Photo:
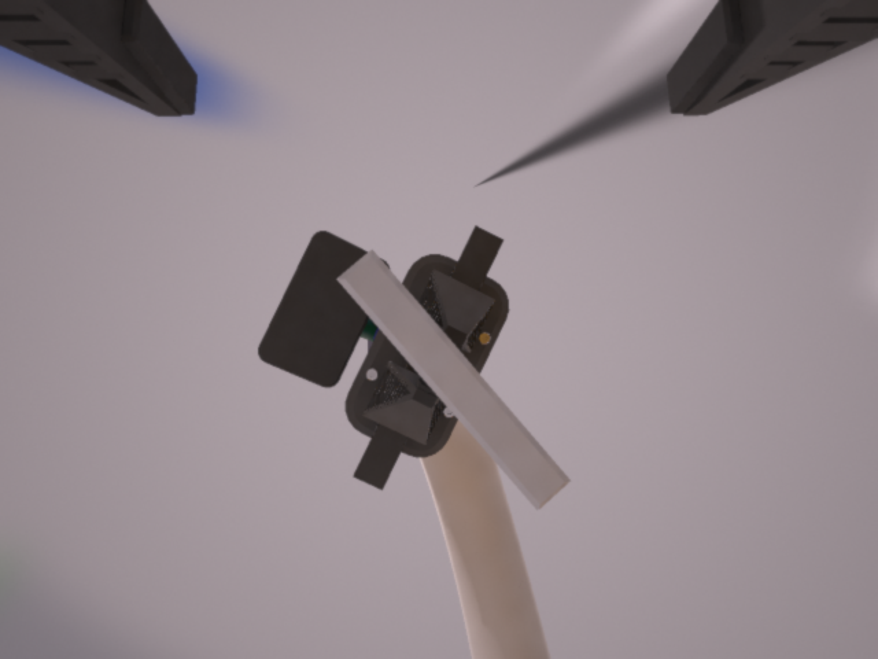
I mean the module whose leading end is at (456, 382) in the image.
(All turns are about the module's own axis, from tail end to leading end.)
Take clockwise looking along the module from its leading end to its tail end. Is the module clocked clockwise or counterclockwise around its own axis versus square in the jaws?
Clockwise

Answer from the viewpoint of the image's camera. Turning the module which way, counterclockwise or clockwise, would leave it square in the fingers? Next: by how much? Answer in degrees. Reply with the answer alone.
Counterclockwise, 23 degrees
